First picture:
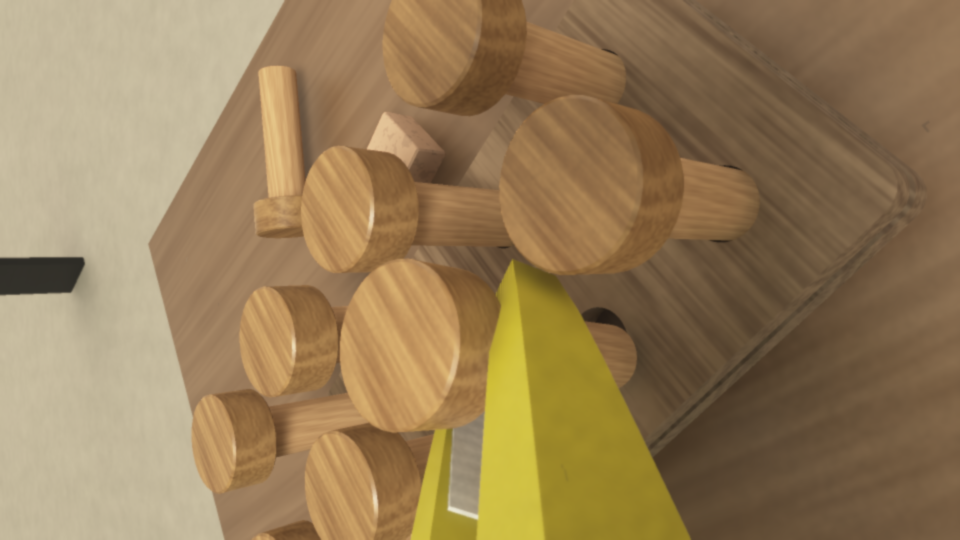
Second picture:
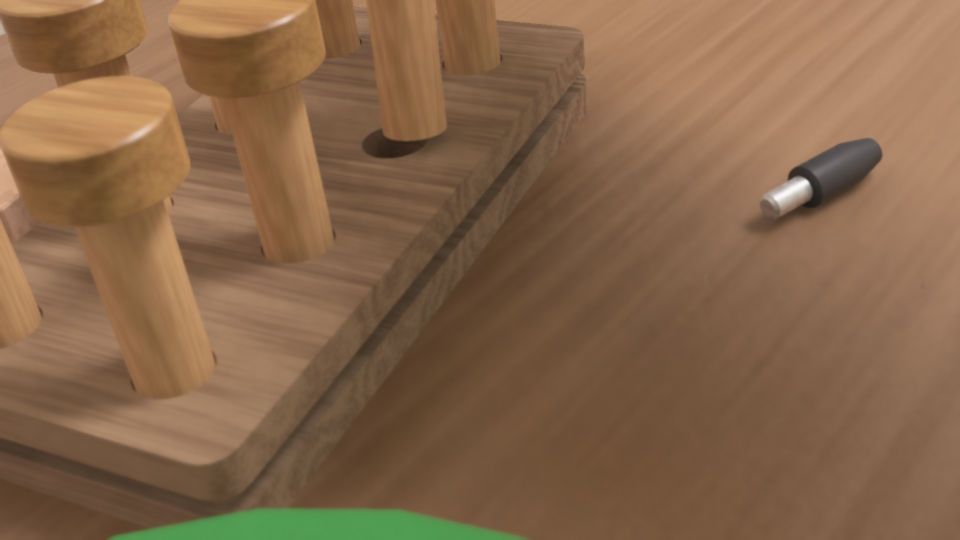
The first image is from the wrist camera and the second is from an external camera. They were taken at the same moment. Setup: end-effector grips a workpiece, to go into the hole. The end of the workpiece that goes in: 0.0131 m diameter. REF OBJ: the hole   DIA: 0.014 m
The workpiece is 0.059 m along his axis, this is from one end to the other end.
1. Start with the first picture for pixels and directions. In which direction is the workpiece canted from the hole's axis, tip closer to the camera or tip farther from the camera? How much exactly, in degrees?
Farther, 6°

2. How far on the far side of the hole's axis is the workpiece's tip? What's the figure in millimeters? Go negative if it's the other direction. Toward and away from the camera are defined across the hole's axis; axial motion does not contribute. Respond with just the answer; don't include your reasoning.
-3.3

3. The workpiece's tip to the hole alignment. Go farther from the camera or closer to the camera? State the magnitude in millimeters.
Farther, 3.3 mm

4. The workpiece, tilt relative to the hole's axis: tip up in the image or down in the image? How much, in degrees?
Down, 7°

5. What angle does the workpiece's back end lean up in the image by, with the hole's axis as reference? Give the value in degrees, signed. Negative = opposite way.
7
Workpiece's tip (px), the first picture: [607, 357]
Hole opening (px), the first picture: [599, 340]
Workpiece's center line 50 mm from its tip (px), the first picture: [436, 346]
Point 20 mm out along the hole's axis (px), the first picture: [538, 350]
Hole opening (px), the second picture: [394, 141]
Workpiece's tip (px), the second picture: [414, 129]
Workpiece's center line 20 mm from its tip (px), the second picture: [403, 34]
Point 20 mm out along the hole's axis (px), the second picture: [379, 53]
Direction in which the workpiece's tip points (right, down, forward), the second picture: [0.09, 0.89, 0.45]
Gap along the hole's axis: 3.1 mm
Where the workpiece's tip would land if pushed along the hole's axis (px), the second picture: [417, 142]
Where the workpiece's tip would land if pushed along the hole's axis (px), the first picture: [615, 355]

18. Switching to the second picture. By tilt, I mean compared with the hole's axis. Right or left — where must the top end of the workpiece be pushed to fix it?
It must be pushed to the left.

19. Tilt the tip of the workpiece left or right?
Right
